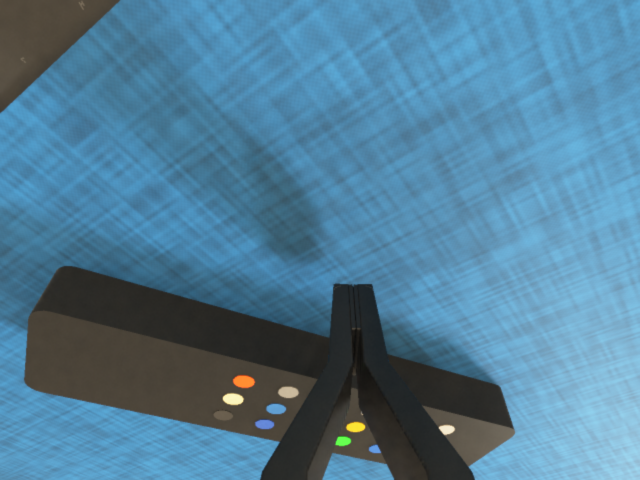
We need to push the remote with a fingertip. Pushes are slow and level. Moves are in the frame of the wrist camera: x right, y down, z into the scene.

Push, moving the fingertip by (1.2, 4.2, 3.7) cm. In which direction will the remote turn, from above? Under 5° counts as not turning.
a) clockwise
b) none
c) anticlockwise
a

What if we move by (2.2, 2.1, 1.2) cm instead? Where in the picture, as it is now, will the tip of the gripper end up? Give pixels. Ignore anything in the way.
(416, 365)
